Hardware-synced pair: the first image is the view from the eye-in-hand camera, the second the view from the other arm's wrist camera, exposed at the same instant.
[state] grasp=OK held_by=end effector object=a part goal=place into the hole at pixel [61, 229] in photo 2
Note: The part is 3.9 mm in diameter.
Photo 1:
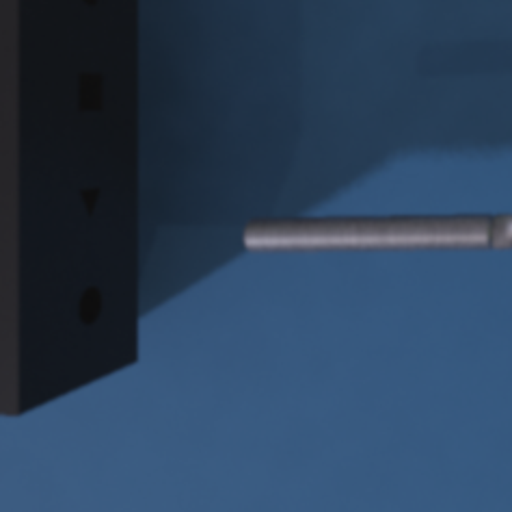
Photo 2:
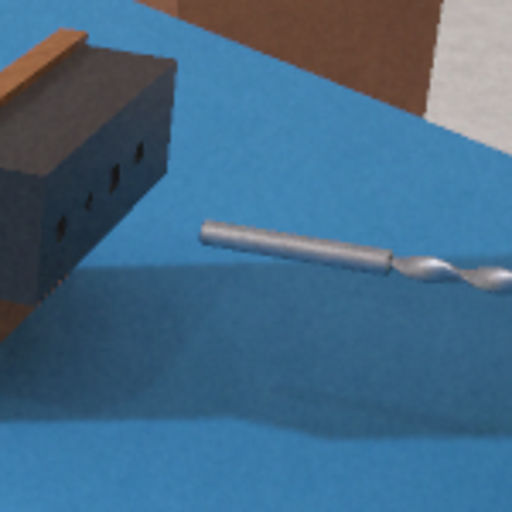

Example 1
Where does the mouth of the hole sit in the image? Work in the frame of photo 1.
[90, 305]
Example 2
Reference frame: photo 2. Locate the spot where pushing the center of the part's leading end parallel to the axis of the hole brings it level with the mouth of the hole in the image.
[80, 207]
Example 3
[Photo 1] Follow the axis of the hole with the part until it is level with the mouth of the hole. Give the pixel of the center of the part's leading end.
[87, 232]
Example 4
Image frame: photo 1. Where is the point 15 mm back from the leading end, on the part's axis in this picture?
[380, 233]
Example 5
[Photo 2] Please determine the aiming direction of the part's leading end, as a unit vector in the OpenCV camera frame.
[-0.89, -0.17, 0.41]
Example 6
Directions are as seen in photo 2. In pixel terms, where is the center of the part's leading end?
[202, 232]
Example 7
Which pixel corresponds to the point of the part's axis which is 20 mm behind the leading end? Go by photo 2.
[337, 254]
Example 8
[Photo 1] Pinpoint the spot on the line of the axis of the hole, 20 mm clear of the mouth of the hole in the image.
[258, 310]
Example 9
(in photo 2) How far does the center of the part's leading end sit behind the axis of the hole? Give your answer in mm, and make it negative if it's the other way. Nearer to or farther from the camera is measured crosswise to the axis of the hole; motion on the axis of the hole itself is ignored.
+7.4
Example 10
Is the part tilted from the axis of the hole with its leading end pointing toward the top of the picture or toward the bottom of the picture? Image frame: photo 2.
down
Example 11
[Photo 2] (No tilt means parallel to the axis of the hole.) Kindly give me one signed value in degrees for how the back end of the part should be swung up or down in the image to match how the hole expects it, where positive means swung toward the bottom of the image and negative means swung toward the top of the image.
+1.9°
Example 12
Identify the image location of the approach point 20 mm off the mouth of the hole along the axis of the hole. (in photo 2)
[189, 255]
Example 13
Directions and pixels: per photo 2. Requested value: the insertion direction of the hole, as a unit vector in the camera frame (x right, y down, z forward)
[-0.88, -0.20, 0.43]
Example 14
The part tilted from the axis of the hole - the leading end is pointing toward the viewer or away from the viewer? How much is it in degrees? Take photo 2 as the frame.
1.2° toward
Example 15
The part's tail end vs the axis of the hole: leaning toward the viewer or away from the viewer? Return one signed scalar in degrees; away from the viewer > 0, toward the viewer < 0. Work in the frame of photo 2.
+1.2
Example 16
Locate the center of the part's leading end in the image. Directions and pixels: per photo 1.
[250, 235]
